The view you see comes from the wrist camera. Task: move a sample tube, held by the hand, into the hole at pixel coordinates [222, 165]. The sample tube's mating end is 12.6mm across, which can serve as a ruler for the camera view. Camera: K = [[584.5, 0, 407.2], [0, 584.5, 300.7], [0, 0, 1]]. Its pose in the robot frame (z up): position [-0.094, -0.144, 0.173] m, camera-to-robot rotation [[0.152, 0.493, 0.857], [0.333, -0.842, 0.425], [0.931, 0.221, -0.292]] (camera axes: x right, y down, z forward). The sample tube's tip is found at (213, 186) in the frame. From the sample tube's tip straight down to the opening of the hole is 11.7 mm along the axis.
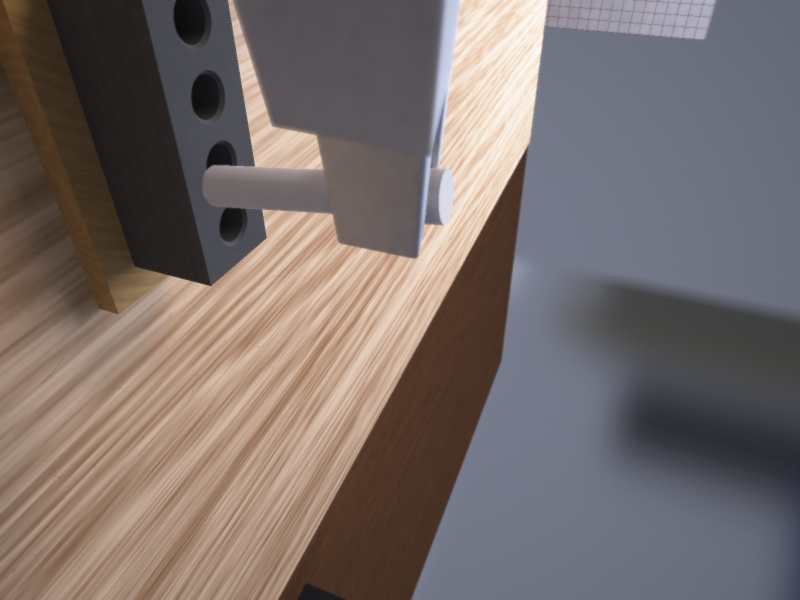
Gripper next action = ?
Swing the sample tube's rear end 7 degrees down in the image, pivoting on its tip. Shift the sample tube 7.1 mm up in the image and 18.7 mm farther from the camera. Then slide it straight in.
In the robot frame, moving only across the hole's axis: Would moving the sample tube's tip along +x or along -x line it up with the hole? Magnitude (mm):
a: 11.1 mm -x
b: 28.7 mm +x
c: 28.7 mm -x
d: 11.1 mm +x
d
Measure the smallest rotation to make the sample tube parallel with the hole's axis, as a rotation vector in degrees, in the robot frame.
[6, 4, 0]
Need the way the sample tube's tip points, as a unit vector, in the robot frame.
[0.07, -0.10, -0.99]
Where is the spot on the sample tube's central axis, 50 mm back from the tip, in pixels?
(362, 193)
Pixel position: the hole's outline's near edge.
(209, 162)
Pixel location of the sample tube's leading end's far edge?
(224, 187)
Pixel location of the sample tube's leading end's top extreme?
(214, 167)
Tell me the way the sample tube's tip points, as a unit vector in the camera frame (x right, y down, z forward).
[-0.95, -0.10, 0.31]
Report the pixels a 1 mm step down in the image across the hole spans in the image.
3.0
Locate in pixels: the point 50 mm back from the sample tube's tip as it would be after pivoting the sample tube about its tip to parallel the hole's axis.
(359, 214)
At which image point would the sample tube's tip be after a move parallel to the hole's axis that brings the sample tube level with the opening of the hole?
(182, 179)
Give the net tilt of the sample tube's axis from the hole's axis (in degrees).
7 degrees
